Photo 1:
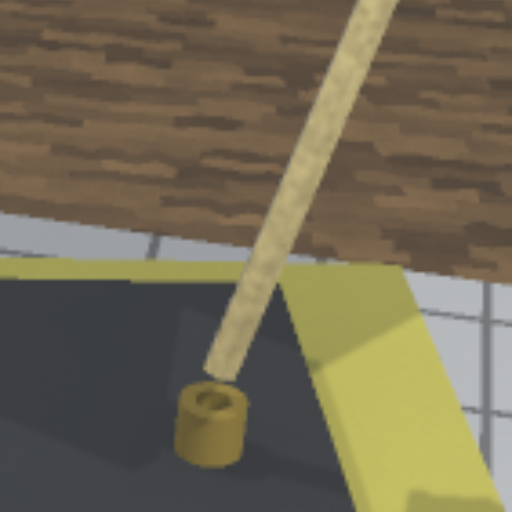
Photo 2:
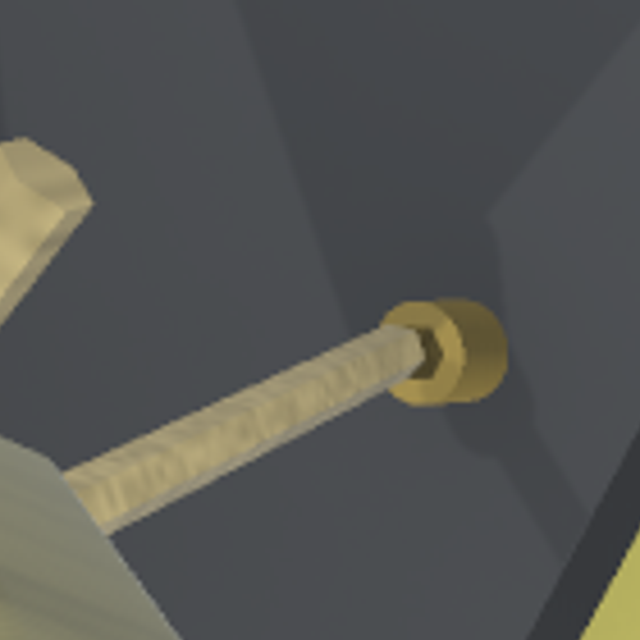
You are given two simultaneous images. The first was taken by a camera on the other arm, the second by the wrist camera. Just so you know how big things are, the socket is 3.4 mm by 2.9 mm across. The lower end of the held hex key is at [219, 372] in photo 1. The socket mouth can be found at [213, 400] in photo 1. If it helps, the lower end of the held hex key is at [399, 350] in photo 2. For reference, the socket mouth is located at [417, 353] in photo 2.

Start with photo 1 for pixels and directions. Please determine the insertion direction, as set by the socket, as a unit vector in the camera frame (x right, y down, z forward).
[-0.10, 0.87, 0.49]
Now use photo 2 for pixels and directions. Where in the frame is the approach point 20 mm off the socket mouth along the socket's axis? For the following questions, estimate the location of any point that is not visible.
[196, 366]
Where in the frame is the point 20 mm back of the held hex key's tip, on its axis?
[249, 423]
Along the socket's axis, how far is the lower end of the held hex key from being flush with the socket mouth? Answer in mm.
2 mm
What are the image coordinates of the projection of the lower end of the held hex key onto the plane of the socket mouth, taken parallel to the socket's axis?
[424, 348]
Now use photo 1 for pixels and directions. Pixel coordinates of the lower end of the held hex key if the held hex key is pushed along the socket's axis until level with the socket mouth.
[215, 397]
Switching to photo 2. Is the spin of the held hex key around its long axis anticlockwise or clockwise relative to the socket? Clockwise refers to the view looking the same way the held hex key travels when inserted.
Clockwise
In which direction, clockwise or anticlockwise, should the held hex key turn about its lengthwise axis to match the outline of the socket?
Anticlockwise
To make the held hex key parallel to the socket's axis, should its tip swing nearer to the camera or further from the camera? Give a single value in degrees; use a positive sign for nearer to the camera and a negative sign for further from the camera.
11
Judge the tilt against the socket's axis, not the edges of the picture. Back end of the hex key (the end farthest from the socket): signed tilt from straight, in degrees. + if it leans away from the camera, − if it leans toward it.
-11°
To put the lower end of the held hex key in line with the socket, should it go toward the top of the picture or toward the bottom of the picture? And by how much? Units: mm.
0 mm
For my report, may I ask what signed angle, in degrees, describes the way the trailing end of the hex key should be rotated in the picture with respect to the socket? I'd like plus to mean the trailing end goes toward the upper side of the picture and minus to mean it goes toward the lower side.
+9°
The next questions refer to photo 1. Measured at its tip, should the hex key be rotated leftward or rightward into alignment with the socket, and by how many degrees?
Rightward, 14°
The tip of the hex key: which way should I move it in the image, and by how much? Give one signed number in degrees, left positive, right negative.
-14°
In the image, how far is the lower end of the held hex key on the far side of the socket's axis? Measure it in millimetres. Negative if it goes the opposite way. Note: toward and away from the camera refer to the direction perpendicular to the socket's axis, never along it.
0
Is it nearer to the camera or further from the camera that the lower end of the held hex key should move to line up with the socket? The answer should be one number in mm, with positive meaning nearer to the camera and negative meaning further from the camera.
0
